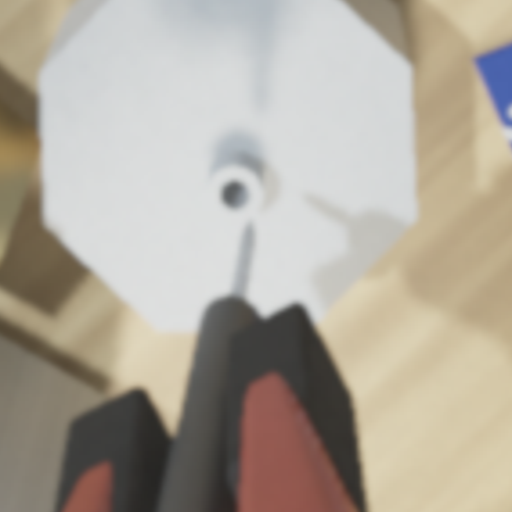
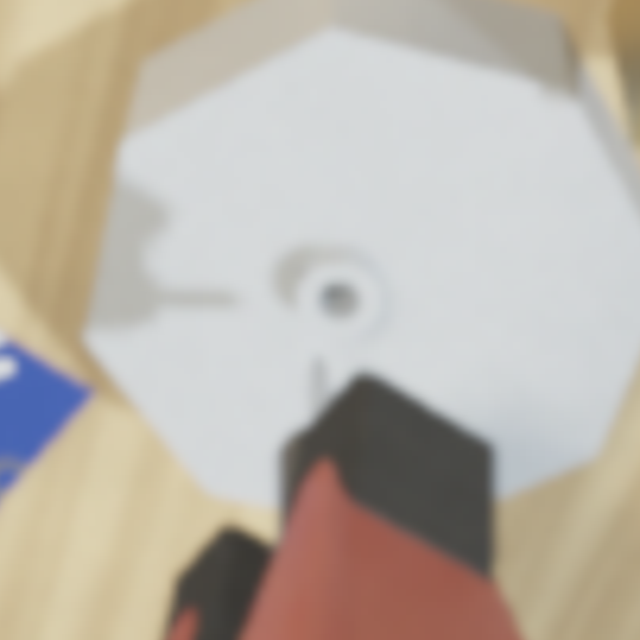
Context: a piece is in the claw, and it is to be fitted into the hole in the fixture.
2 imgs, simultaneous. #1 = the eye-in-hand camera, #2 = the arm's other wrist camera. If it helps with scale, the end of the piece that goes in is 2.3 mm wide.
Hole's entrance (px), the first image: (234, 194)
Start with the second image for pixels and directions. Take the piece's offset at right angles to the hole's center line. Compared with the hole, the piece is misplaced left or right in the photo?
Left
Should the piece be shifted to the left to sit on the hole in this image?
No
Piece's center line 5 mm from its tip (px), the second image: (319, 381)
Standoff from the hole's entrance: 6.3 mm
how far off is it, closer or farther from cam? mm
farther, 2.3 mm
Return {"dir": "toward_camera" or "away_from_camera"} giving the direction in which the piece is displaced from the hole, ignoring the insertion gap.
{"dir": "away_from_camera"}
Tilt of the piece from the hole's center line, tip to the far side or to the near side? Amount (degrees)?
Far side, 3.6°
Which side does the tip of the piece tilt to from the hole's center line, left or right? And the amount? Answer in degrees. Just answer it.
Left, 3.5°
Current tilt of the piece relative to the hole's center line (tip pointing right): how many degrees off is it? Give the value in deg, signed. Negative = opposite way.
-3.5
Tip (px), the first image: (251, 218)
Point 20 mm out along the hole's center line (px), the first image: (225, 301)
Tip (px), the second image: (317, 354)
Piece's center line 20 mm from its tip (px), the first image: (231, 336)
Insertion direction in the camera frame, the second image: [0.00, -0.65, 0.76]
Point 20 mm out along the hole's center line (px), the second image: (332, 418)
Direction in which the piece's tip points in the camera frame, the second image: [-0.07, -0.60, 0.80]
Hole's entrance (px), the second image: (339, 300)
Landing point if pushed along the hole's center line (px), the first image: (253, 188)
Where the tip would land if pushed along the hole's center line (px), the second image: (320, 319)
